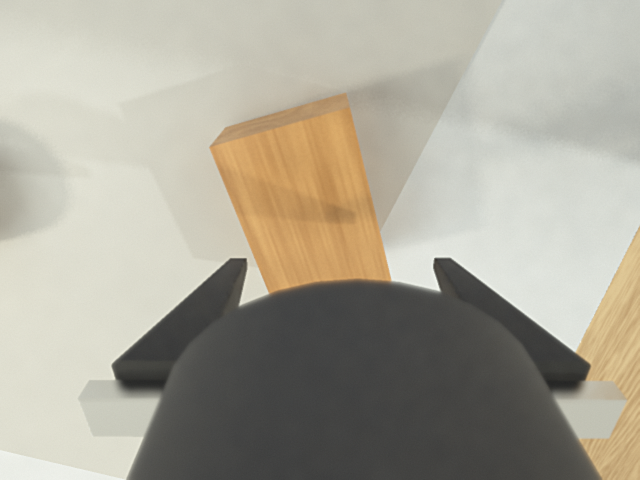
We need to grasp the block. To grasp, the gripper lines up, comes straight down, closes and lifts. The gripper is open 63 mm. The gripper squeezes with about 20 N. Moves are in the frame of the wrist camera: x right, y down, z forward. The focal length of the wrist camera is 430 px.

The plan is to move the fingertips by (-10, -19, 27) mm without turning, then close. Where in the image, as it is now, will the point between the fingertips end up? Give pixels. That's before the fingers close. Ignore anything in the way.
(310, 211)

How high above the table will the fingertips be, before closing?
16 mm

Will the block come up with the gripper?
Yes.

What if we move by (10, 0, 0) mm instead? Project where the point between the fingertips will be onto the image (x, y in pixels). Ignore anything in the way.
(368, 262)
